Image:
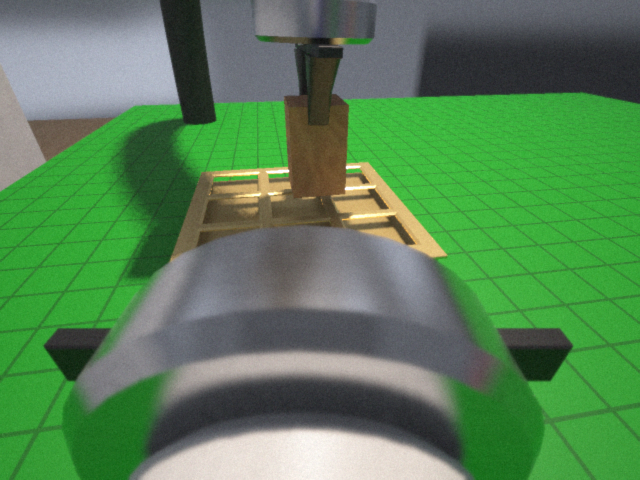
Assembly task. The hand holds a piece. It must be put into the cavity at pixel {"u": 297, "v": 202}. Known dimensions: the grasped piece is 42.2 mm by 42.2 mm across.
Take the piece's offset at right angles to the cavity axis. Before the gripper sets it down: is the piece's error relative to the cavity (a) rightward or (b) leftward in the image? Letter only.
a
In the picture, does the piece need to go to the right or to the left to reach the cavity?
It needs to go to the left.
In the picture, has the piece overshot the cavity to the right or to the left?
It has overshot to the right.
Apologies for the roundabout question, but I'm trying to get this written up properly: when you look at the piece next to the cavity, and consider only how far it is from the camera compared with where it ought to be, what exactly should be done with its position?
Move it closer to the camera
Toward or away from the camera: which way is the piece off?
Away from the camera
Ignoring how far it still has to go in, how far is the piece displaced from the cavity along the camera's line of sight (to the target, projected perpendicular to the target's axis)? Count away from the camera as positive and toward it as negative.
+11 mm
